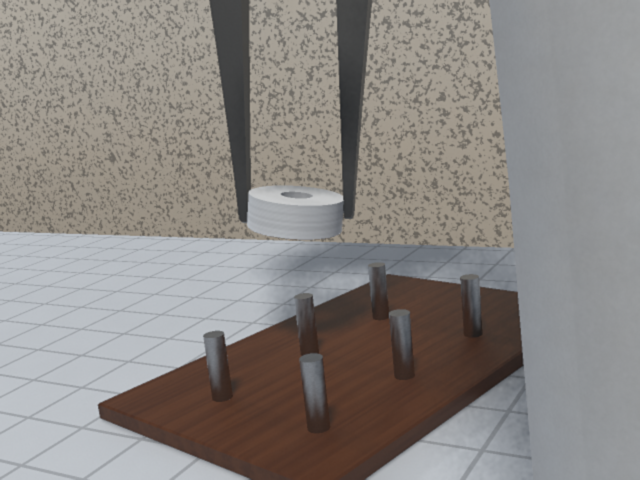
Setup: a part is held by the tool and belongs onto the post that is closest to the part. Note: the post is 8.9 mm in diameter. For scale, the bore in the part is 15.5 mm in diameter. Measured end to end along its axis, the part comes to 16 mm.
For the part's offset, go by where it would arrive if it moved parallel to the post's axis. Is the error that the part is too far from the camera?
Yes

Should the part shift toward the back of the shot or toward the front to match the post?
Toward the front

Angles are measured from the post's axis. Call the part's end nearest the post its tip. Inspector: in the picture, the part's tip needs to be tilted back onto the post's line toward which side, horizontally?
Right

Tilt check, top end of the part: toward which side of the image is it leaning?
Right

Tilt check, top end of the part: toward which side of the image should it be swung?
Left

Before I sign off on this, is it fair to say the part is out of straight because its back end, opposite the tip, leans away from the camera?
No

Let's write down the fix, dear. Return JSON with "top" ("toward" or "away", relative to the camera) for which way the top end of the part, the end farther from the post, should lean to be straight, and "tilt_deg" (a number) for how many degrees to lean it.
{"top": "away", "tilt_deg": 2}

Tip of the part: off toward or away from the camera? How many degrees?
Away, 2°
